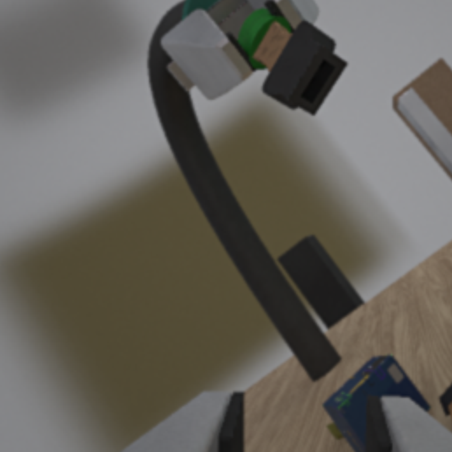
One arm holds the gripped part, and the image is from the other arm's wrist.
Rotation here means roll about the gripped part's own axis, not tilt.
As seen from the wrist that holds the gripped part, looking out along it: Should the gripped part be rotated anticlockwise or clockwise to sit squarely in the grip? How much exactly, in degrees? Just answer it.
21° anticlockwise

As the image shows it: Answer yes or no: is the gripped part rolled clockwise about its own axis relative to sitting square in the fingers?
No
